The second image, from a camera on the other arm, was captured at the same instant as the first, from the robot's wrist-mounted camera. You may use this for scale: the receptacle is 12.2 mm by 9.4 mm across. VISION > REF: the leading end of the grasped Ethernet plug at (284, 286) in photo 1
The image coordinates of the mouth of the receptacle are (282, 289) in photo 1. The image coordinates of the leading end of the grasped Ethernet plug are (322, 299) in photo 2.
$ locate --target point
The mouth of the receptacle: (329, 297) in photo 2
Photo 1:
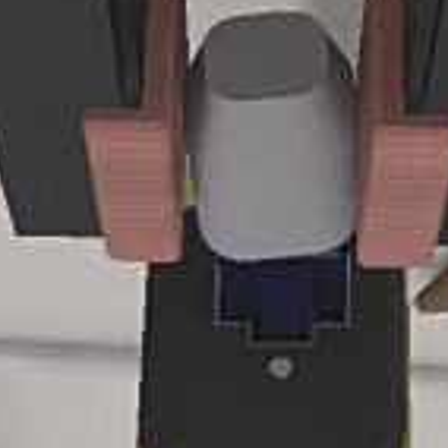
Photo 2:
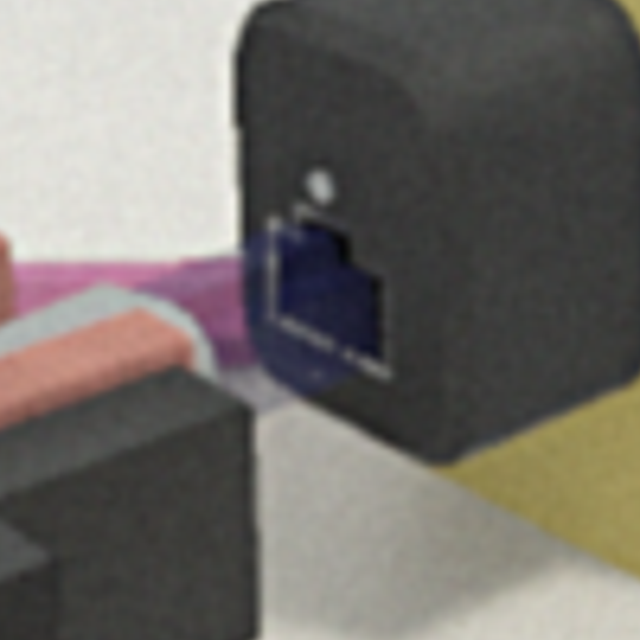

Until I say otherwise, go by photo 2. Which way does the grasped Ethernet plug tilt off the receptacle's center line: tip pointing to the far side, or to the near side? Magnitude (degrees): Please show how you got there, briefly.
Tip at (322, 299)
10 mm back along its center line: (214, 348)
If it were straight, that would be at (210, 343)
The difference has a component of 1.9 px to the near side
At about 7.81 px/mm, that's 1.9 / 7.81 = 0.2 mm
Its rear end leans asin(0.2 / 10) = 1° that way, so its tip points to the far side
Answer: 1 degree to the far side
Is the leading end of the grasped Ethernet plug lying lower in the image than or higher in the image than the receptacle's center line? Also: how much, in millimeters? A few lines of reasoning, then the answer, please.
Tip at (322, 299), receptacle at (329, 297)
Gap along the axis ≈ 0.5 mm
Pushed straight in, it lands at (327, 297)
Its miss has a component of 0.8 px toward the top of the picture
Scale that way ≈ 14.28 px/mm
Offset = 0.8 / 14.28 = 0.1 mm
Answer: 0.1 mm higher
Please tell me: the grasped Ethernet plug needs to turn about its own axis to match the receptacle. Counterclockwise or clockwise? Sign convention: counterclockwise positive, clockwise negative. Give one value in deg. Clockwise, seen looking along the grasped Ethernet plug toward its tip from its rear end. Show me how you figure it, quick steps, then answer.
Across its tip, its midline runs from (314, 241) to (331, 357)
Matched to the receptacle, that would run from (319, 242) to (326, 355)
So it's rolled about 7° counterclockwise
Answer: -7
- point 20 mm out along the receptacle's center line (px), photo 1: (282, 176)
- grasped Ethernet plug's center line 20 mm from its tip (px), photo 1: (274, 168)
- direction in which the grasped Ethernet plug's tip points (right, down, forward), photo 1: [0.07, 0.41, 0.91]
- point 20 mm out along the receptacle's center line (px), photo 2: (98, 388)
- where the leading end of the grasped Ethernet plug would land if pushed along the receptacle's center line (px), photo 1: (284, 288)
